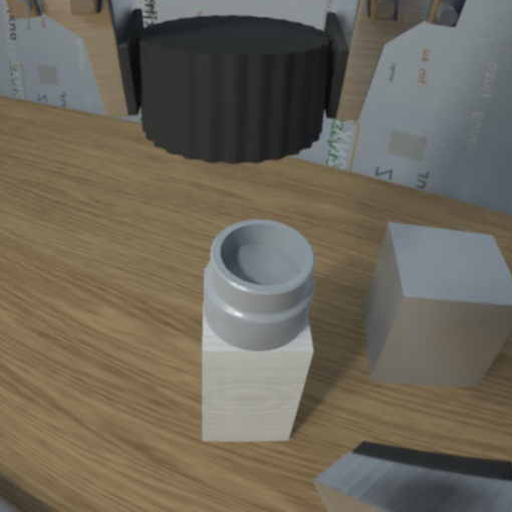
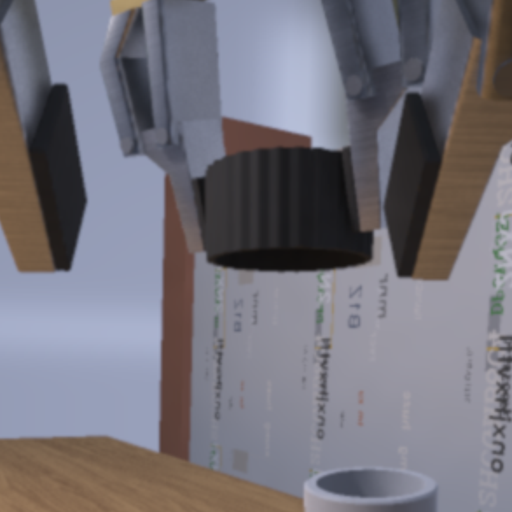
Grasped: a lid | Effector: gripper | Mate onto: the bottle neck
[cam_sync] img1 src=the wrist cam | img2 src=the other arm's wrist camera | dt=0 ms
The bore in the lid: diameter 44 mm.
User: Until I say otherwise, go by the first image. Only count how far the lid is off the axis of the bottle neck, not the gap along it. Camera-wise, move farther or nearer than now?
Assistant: Farther

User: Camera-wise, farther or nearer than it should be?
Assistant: Nearer

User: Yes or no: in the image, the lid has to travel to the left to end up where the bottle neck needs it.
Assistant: No

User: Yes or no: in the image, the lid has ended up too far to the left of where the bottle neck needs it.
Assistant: Yes

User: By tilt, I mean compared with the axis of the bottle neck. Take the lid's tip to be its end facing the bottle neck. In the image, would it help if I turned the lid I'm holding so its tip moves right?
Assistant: No

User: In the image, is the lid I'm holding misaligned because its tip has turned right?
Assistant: Yes

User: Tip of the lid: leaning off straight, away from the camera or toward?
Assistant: Toward
